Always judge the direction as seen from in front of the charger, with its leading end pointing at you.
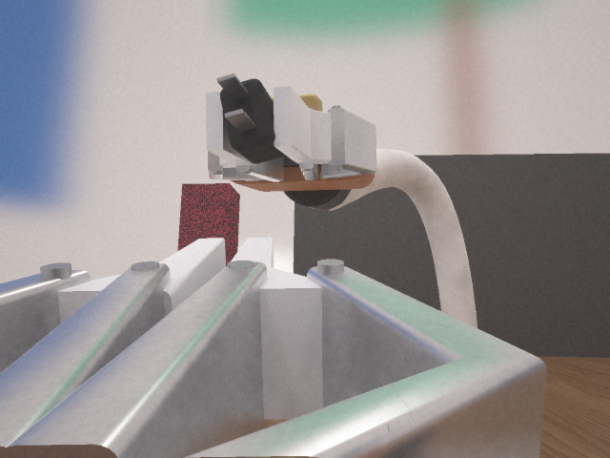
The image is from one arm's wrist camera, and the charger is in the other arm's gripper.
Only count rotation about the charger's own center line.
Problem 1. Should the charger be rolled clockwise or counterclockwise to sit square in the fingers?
Clockwise

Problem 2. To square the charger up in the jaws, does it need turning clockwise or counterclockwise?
Clockwise

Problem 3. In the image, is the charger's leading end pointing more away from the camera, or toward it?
Toward
